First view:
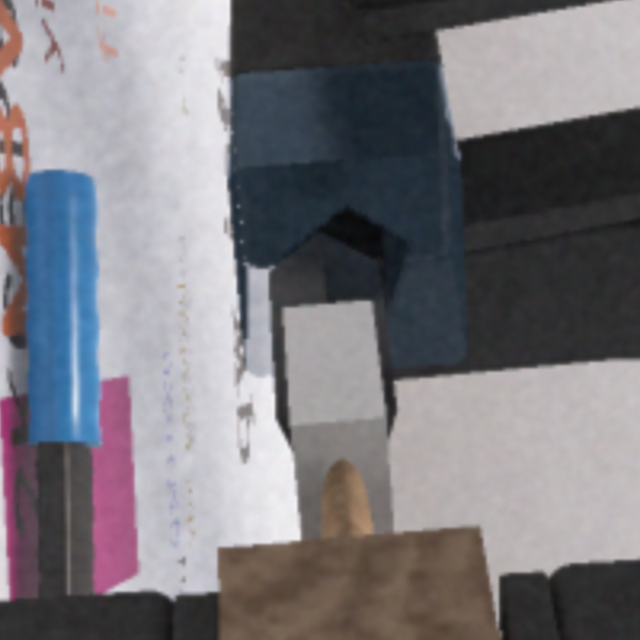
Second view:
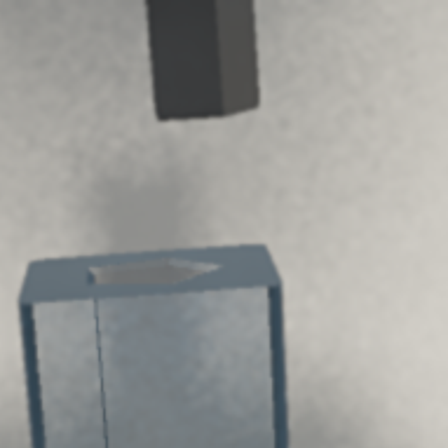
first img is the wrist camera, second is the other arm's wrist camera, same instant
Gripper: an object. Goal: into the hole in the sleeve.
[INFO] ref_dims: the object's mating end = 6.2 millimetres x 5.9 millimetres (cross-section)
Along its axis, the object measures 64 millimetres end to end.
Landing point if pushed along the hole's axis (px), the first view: (320, 216)
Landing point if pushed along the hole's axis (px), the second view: (210, 262)
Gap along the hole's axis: 8.2 mm
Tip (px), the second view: (202, 113)
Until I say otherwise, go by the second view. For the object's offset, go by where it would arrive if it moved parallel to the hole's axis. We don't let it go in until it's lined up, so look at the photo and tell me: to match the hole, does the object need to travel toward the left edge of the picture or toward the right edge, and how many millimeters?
Toward the left edge, 3.5 mm
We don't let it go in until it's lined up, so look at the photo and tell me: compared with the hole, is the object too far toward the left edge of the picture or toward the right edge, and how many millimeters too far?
Toward the right edge, 3.5 mm
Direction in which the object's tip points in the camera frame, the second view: [0.09, 0.93, 0.35]
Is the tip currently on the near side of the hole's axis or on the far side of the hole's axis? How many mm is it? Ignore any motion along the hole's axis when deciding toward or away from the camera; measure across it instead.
1.6 mm to the far side
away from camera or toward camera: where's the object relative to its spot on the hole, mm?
away from camera, 1.6 mm
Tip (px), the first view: (324, 280)
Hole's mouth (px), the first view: (349, 268)
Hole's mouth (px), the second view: (148, 271)
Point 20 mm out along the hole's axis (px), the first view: (364, 441)
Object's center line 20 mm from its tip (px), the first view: (342, 474)
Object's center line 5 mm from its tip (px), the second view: (195, 19)
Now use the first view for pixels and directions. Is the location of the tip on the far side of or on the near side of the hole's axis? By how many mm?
3.5 mm to the near side
